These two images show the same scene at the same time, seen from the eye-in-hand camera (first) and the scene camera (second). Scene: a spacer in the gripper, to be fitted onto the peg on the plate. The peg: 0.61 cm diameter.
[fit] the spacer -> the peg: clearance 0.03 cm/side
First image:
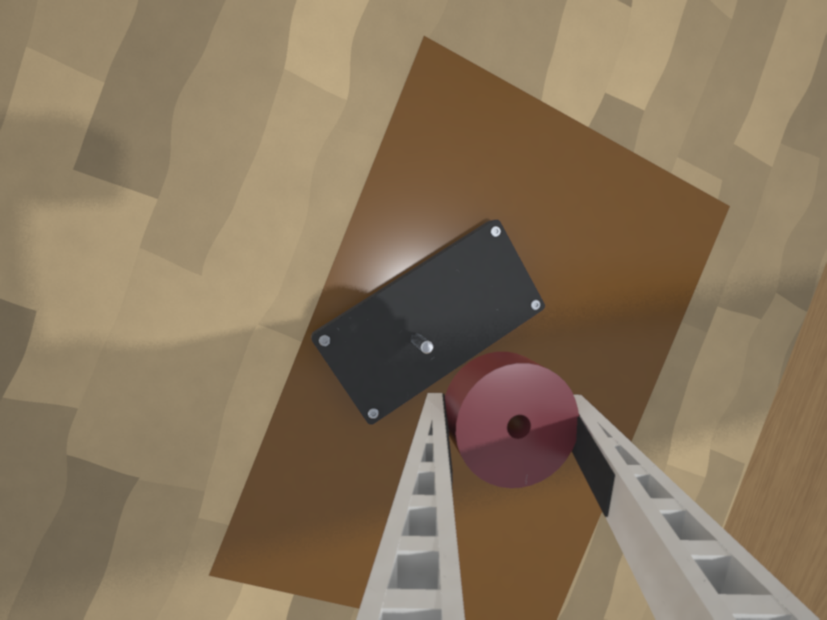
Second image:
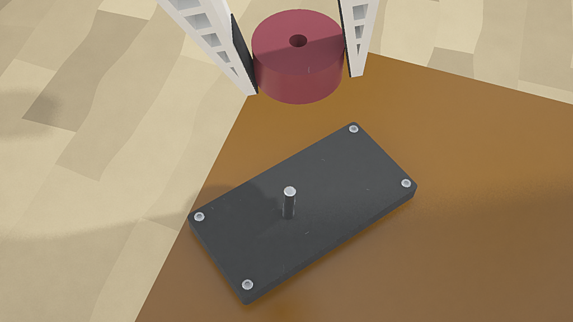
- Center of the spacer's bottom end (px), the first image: (498, 407)
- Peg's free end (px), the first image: (427, 347)
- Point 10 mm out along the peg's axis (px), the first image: (432, 351)
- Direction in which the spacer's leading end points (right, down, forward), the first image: [-0.15, -0.11, 0.98]
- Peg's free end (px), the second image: (289, 190)
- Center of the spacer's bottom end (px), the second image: (298, 71)
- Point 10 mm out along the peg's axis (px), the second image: (290, 179)
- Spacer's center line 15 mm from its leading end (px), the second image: (298, 42)
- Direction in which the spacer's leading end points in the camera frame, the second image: [0.03, 0.57, 0.82]
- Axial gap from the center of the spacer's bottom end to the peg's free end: 87.9 mm
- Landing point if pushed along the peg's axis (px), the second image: (289, 192)
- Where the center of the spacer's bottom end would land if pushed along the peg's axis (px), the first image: (427, 349)
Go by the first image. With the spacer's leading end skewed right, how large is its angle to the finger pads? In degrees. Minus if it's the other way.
-9
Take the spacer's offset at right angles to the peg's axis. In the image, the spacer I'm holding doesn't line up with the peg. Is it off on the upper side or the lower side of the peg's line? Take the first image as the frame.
lower
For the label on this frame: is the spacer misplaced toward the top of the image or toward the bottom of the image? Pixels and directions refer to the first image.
Bottom
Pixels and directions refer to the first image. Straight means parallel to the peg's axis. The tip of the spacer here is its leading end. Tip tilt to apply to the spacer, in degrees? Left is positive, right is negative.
+3°
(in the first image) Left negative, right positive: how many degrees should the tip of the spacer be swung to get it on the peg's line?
-3°
